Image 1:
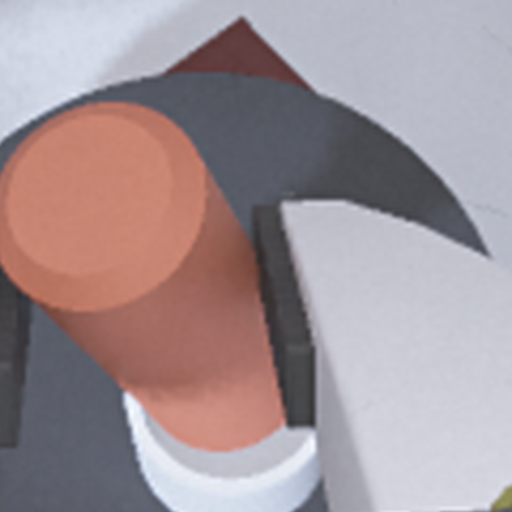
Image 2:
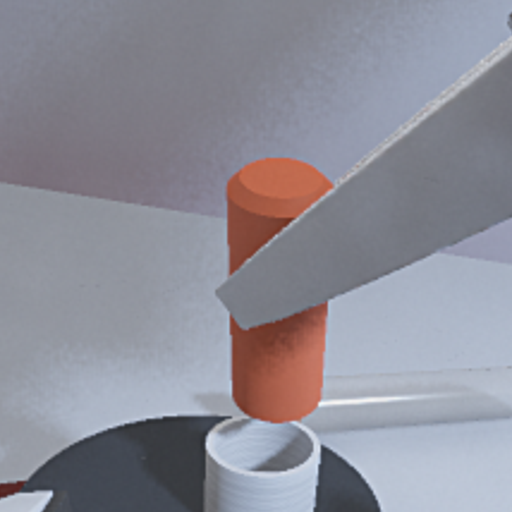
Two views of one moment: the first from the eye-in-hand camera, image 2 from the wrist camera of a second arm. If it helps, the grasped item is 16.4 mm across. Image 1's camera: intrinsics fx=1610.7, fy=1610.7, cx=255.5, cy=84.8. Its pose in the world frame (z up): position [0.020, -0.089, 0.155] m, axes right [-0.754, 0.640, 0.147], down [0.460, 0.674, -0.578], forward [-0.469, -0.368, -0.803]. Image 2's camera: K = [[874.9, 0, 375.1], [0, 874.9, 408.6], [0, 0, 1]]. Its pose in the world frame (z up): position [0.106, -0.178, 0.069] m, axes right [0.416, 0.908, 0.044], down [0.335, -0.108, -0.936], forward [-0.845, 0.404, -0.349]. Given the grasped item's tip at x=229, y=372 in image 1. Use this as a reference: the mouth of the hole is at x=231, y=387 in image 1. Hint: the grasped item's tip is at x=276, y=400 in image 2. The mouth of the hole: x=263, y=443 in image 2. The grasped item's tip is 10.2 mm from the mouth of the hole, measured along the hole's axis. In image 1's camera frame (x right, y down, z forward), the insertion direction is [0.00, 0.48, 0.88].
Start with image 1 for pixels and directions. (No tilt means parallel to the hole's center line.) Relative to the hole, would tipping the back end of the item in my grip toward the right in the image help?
Yes
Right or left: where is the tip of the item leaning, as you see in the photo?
right
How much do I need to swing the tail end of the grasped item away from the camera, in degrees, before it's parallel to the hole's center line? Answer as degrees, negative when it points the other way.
1
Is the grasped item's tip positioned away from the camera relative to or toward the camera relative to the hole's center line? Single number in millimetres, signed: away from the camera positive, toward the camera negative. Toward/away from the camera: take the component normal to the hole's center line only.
-1.9
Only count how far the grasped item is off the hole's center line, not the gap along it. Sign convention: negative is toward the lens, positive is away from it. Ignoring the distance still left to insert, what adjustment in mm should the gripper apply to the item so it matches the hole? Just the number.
1.9
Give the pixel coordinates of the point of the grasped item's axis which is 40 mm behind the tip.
x=109, y=219
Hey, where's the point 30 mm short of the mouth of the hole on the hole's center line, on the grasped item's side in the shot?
x=225, y=277
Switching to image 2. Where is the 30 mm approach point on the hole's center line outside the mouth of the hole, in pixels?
x=274, y=299
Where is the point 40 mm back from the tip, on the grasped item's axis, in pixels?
x=280, y=207
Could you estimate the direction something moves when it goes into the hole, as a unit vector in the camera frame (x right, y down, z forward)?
[-0.12, 0.85, 0.51]
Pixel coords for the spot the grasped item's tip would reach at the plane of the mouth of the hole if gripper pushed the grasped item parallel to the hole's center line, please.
x=273, y=446
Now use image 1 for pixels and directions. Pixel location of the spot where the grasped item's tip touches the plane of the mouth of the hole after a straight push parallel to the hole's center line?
x=231, y=405
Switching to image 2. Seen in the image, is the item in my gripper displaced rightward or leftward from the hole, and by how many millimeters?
Rightward, 1.8 mm
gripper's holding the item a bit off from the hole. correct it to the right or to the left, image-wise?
to the left
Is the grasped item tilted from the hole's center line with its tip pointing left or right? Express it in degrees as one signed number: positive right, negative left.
2
